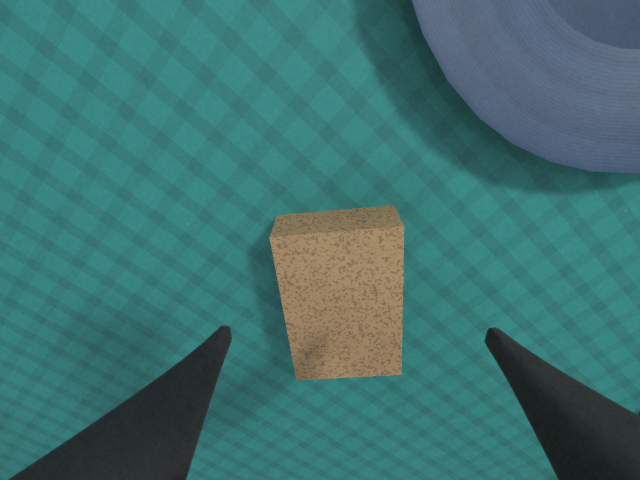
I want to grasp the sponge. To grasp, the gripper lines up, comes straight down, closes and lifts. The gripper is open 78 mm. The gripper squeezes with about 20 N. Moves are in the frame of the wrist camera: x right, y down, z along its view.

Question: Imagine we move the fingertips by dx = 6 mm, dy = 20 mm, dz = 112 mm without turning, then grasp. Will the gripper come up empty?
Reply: No.

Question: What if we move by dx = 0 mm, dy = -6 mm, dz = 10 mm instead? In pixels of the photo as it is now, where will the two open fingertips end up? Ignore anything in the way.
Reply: [239, 305] and [470, 306]

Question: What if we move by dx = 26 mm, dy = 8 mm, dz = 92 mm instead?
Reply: [317, 302] and [451, 303]
